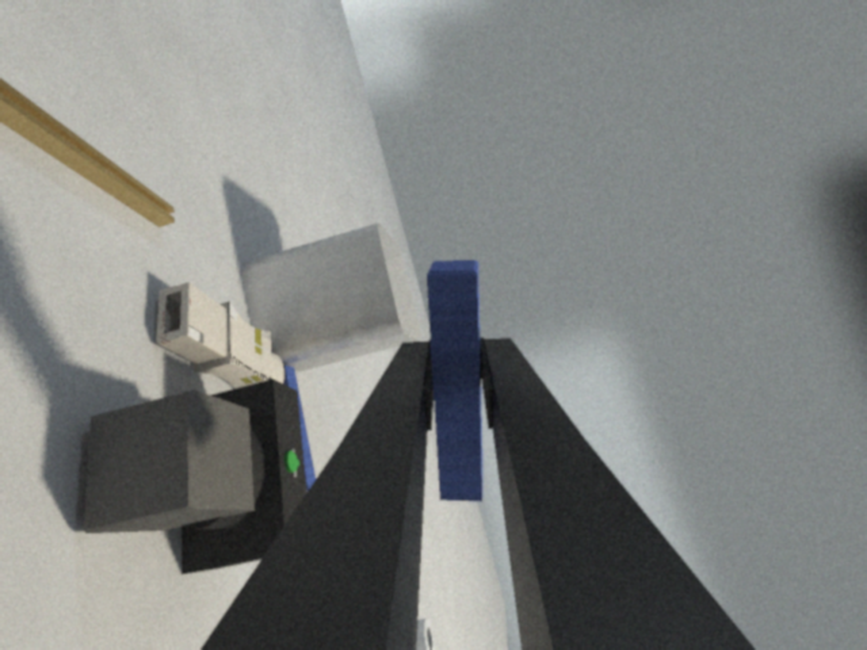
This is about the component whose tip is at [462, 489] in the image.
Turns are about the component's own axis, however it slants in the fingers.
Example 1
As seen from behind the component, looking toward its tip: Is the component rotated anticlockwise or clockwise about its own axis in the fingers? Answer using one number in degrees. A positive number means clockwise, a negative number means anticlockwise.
5
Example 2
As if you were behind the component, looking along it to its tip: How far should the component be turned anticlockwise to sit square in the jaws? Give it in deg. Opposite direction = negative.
5
